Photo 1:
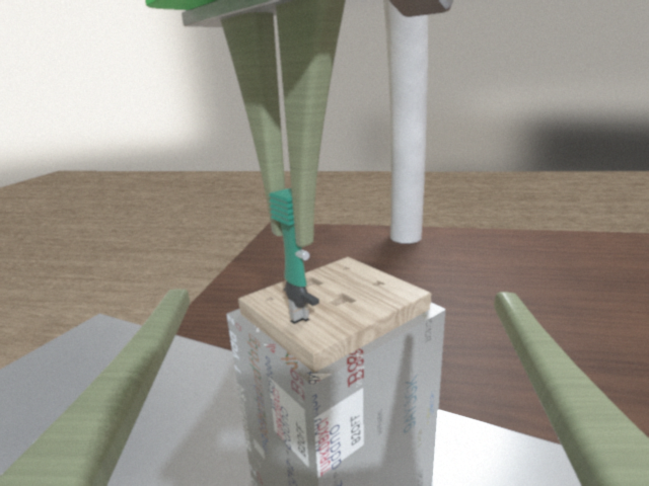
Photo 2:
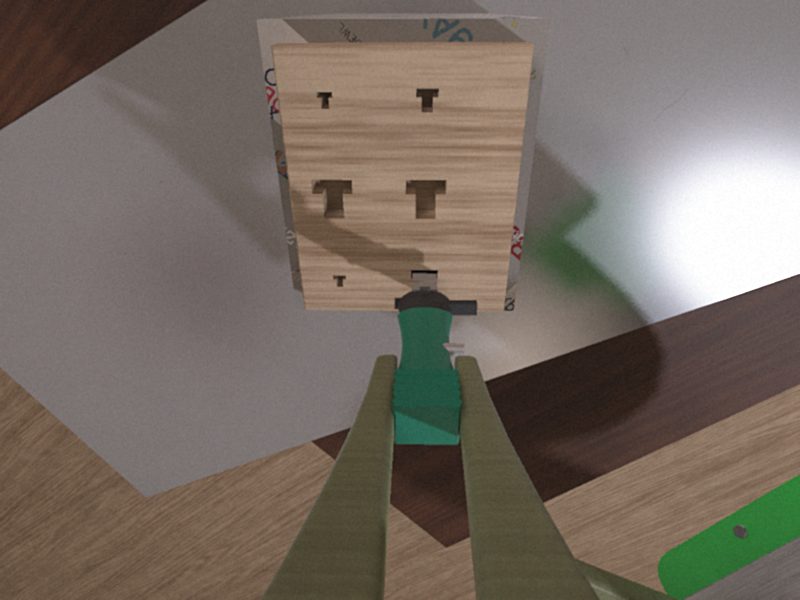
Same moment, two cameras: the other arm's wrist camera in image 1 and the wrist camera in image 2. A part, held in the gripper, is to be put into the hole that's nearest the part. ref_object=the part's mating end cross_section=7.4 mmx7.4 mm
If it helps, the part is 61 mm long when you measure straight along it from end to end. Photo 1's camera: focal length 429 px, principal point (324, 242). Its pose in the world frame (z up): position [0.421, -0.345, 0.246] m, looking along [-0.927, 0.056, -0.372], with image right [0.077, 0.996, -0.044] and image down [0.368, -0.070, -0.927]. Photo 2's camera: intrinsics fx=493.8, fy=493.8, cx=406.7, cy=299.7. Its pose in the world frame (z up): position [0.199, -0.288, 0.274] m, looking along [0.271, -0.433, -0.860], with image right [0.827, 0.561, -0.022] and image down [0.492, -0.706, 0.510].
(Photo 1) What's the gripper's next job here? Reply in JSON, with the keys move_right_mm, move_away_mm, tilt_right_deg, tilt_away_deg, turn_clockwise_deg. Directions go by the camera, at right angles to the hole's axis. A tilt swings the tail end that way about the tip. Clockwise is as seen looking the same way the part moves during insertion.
{"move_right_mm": 0.0, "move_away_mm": 0.0, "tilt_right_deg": 0, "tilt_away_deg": 0, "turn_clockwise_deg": 0}
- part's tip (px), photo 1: (298, 317)
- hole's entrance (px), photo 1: (298, 319)
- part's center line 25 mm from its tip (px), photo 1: (294, 270)
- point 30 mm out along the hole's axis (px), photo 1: (294, 262)
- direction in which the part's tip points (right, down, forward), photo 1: [0.04, 0.93, 0.37]
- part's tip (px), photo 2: (424, 283)
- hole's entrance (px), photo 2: (424, 281)
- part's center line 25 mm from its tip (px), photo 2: (425, 328)
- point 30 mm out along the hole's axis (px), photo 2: (425, 336)
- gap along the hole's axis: 1.2 mm
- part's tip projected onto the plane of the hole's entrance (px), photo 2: (424, 281)
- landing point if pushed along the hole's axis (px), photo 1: (298, 319)
